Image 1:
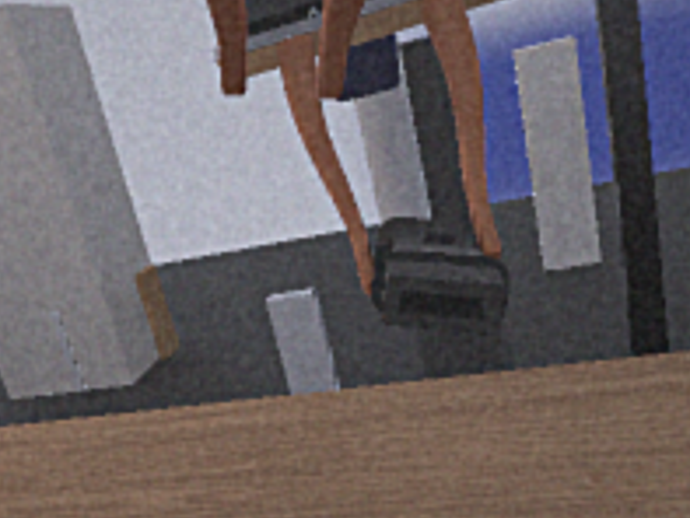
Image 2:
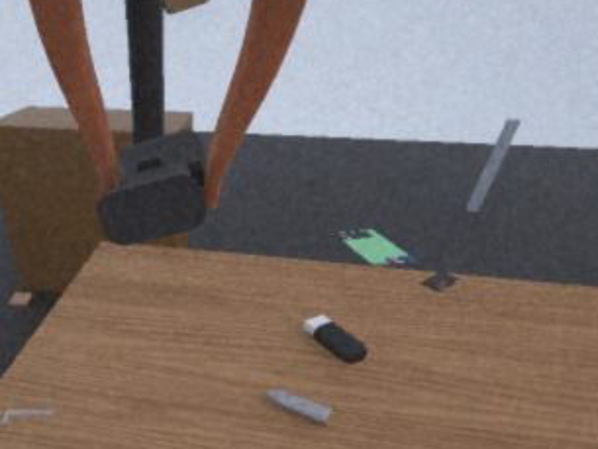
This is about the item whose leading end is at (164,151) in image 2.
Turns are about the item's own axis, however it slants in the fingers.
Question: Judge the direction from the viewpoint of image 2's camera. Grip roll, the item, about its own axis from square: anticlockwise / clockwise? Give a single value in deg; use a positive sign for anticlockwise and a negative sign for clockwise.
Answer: 19

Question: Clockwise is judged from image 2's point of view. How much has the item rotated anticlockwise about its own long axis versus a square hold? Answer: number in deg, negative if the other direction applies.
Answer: 19

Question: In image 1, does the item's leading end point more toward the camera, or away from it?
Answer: Toward

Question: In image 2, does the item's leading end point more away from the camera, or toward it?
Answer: Away

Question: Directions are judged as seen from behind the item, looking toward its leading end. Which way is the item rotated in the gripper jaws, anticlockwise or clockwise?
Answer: Anticlockwise

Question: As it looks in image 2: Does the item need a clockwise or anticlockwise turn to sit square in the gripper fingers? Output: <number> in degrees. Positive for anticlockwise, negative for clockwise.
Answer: -19
